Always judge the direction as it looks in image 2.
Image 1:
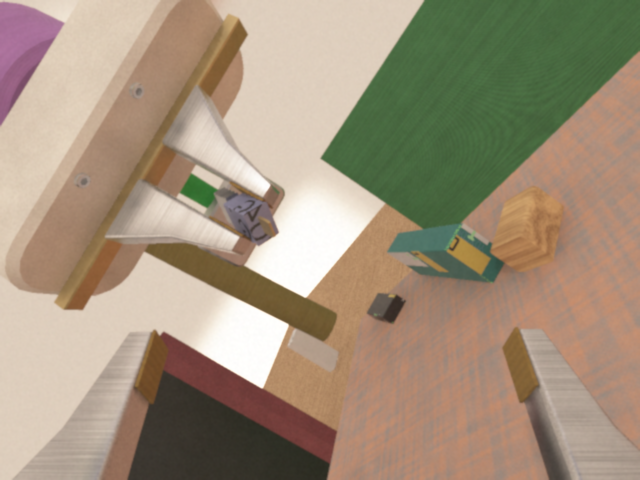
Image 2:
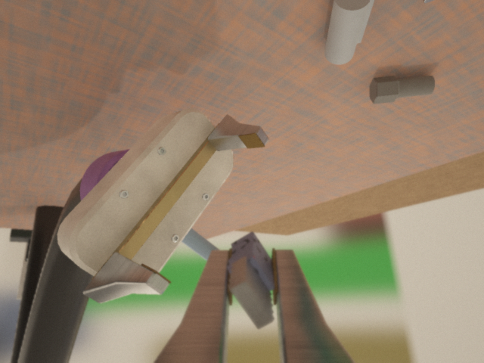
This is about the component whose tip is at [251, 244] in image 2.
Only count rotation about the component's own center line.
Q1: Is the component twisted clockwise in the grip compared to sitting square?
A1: No
